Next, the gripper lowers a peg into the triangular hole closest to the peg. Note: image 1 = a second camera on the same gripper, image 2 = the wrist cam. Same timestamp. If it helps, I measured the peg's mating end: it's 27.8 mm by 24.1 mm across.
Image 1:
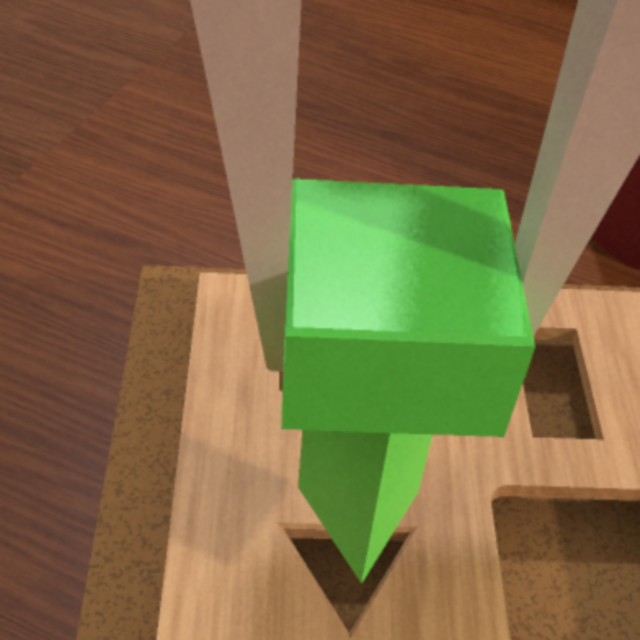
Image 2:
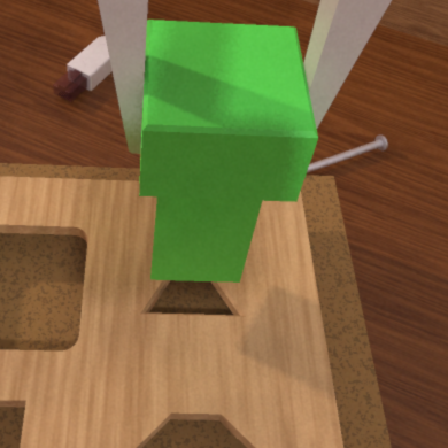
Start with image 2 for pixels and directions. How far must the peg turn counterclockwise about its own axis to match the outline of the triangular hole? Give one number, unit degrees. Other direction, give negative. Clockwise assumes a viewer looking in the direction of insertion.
0.0

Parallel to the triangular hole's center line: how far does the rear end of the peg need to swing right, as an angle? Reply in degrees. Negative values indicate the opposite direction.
0.0
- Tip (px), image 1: (359, 519)
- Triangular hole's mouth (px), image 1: (348, 560)
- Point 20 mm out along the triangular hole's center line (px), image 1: (355, 514)
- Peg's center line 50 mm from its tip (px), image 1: (384, 370)
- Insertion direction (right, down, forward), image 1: [-0.07, 0.65, 0.76]
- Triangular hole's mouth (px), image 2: (192, 288)
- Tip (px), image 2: (194, 259)
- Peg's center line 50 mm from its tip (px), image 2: (212, 154)
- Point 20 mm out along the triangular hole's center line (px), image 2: (198, 256)
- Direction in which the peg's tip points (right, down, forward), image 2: [-0.07, 0.65, 0.76]
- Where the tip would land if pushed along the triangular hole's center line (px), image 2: (189, 288)
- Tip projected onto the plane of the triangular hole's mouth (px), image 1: (352, 560)
